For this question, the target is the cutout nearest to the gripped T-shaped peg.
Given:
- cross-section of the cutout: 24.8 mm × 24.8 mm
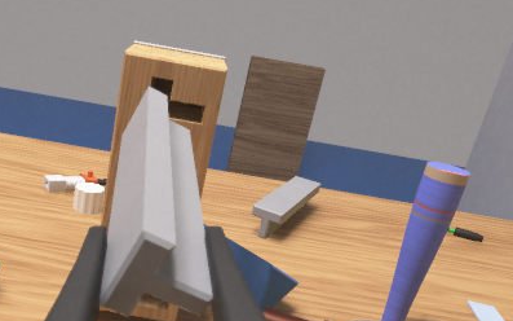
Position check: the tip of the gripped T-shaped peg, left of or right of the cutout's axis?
Left

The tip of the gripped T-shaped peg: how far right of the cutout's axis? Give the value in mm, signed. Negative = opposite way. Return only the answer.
-5.6

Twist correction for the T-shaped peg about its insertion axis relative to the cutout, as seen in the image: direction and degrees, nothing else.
counterclockwise 19°

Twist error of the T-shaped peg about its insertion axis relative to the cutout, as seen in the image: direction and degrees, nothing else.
clockwise 19°

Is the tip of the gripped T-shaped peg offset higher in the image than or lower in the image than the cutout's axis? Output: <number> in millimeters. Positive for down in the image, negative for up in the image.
3.0

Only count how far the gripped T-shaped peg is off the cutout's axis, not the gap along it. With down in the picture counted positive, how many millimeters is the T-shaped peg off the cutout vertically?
3.0 mm

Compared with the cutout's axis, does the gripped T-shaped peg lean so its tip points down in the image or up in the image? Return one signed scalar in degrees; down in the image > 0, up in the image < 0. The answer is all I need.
-8

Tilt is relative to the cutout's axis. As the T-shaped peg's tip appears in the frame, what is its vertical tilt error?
Tip tilted up

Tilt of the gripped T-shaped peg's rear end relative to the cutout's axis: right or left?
Right

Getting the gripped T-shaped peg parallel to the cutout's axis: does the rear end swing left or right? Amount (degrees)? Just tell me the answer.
Left, 4°

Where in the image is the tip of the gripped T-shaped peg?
(160,123)

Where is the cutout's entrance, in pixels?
(175,110)

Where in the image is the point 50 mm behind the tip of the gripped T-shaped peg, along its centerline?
(161,174)

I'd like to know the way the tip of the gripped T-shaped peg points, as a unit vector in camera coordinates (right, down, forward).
[0.00, -0.47, 0.88]

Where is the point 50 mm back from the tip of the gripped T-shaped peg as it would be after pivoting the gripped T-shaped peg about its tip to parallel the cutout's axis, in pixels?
(150,154)

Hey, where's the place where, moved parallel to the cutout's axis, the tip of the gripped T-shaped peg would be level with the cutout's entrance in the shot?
(162,116)
